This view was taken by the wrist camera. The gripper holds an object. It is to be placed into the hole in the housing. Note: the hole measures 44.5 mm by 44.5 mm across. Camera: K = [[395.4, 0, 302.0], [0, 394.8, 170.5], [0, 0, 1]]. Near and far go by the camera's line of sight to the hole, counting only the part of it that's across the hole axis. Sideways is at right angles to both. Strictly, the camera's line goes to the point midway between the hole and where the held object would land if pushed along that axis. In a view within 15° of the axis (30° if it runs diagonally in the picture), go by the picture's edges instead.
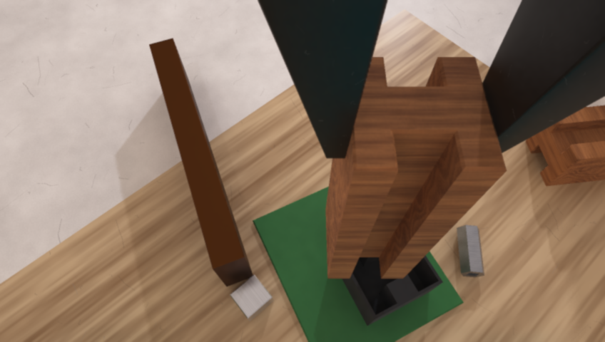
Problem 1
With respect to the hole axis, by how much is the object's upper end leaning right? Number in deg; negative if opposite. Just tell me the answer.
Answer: 0

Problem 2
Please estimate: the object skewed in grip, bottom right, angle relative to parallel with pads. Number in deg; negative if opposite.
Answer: 0

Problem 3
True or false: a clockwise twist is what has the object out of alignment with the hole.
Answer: True
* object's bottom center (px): (362, 242)
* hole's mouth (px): (387, 264)
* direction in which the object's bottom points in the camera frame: [0.00, 0.47, 0.88]
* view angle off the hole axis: 19°
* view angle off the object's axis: 20°
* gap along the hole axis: 19 mm
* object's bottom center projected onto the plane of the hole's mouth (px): (358, 252)
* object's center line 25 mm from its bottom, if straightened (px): (368, 228)
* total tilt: 0°
